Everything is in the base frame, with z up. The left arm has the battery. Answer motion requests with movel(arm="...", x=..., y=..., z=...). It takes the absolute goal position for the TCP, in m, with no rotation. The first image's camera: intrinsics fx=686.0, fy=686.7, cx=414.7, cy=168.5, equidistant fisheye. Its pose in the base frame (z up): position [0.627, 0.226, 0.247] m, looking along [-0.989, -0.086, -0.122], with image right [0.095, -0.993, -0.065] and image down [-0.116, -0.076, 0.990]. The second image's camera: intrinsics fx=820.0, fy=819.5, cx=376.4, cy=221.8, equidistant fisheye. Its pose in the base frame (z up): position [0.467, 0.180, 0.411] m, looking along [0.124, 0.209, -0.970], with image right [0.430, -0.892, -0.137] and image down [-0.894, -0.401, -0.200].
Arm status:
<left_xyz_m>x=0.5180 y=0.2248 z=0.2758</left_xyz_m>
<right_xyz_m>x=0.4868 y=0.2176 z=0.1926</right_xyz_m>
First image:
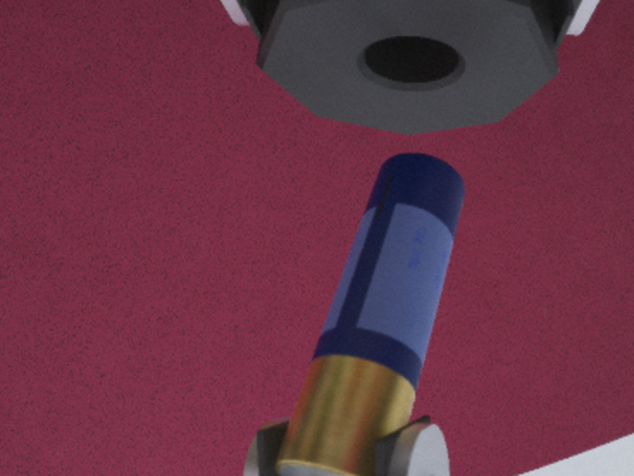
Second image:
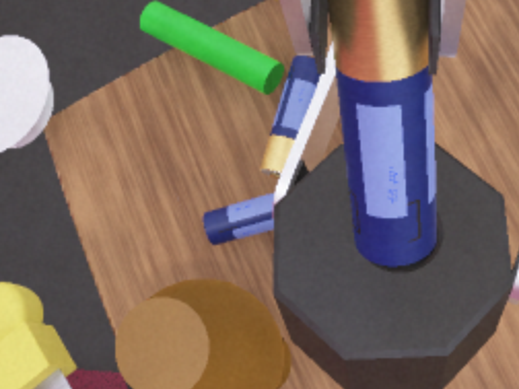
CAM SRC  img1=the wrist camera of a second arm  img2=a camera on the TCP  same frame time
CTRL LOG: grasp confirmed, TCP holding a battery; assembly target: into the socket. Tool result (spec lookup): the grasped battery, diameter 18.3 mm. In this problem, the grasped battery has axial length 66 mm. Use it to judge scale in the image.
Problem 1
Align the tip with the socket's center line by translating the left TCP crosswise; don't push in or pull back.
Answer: movel(arm="left", x=0.5283, y=0.2290, z=0.2730)
